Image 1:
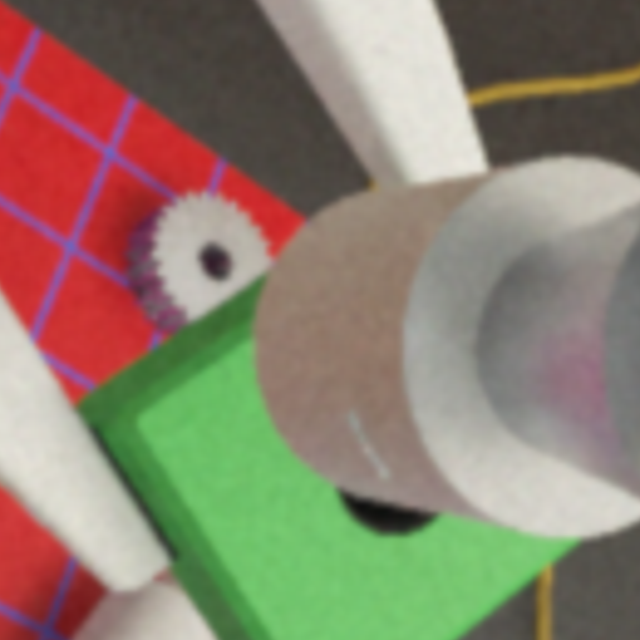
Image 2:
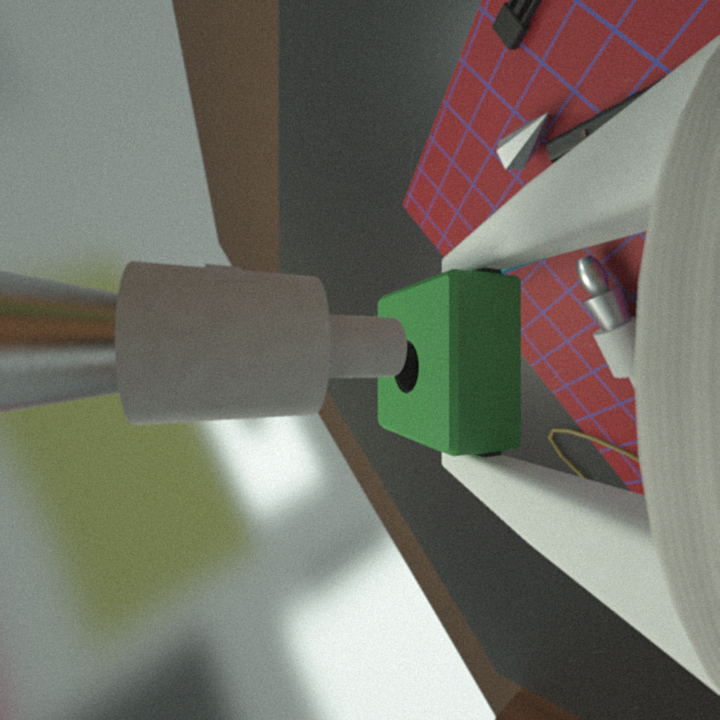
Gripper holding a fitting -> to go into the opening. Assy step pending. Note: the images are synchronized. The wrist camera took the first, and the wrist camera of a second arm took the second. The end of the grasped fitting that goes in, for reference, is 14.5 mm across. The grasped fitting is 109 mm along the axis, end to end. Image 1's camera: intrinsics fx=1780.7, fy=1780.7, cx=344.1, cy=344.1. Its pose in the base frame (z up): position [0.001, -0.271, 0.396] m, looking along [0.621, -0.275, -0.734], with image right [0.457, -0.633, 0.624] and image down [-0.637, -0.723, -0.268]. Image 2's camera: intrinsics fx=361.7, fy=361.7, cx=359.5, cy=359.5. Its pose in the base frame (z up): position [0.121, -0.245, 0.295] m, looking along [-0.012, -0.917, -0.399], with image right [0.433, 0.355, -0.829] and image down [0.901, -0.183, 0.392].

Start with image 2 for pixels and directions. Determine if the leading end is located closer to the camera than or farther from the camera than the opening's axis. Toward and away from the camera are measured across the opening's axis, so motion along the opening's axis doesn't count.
Closer
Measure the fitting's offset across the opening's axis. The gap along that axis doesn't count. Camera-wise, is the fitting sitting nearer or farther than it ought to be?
nearer
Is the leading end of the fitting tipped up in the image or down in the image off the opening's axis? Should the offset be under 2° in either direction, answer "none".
none
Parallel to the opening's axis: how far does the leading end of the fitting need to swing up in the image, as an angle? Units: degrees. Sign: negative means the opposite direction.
0
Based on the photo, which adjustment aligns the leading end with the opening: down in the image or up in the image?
Down
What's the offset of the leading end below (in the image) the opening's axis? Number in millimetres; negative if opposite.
-5
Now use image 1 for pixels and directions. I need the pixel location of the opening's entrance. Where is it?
[396, 467]
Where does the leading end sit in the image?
[320, 342]
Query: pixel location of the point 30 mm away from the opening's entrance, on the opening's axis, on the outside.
[516, 488]
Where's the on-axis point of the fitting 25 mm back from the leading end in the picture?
[418, 344]
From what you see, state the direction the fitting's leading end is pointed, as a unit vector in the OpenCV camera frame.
[-0.39, -0.01, 0.92]
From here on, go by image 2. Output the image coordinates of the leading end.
[393, 347]
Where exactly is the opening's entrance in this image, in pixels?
[405, 366]
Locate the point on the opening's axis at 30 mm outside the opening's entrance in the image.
[312, 367]
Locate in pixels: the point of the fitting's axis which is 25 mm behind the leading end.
[291, 345]
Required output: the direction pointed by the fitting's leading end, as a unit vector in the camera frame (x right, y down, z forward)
[0.93, 0.00, 0.36]
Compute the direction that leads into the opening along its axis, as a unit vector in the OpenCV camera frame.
[0.93, 0.00, 0.36]
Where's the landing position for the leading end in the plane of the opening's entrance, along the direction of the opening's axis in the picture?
[444, 348]
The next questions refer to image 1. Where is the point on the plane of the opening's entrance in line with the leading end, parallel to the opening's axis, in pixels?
[272, 341]
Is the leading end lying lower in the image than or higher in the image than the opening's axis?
Higher
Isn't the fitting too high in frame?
Yes
